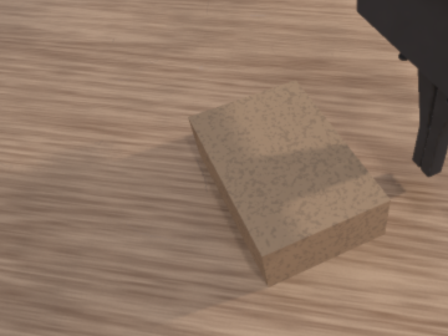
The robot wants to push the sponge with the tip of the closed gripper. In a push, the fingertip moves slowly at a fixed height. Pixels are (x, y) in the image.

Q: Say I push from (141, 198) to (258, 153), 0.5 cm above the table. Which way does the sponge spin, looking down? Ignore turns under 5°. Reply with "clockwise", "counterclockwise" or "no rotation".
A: clockwise
